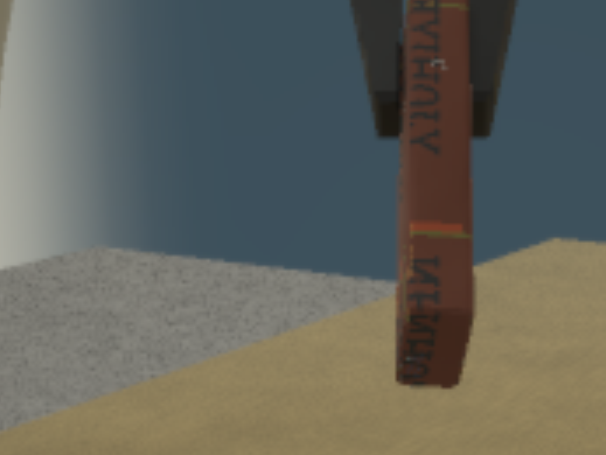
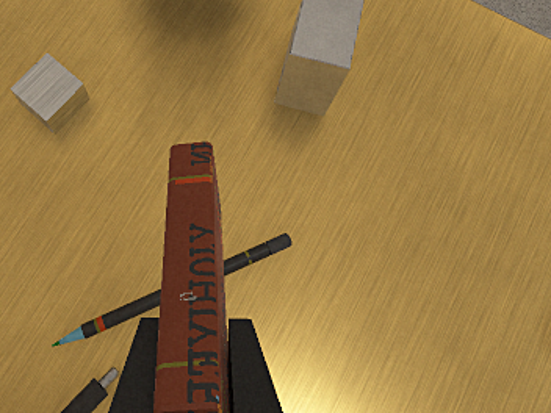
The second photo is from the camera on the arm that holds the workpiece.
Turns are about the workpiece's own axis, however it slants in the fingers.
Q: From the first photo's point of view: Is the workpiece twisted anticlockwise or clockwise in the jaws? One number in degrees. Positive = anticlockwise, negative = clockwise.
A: -7
